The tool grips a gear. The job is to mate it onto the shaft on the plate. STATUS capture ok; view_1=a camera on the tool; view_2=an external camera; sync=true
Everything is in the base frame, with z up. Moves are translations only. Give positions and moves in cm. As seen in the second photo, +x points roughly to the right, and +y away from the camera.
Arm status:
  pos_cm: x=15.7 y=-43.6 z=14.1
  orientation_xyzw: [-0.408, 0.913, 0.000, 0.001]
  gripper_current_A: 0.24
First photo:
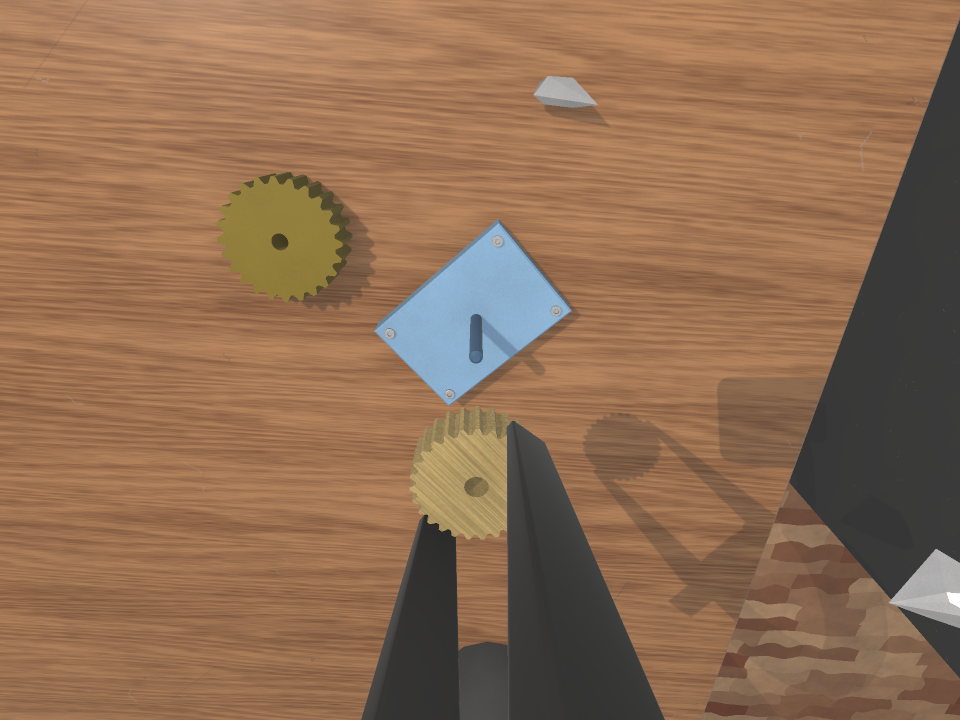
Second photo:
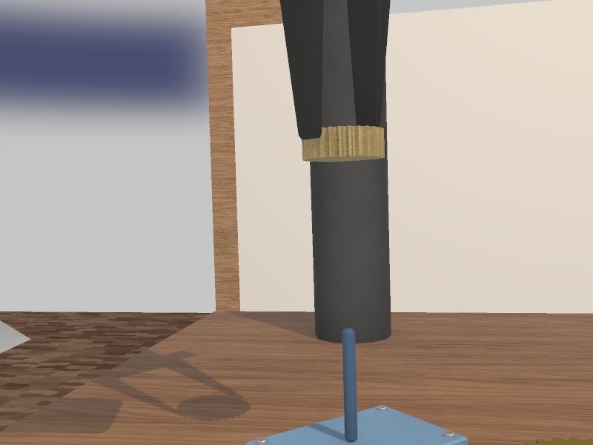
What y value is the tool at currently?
-43.6

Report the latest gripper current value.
0.24 A
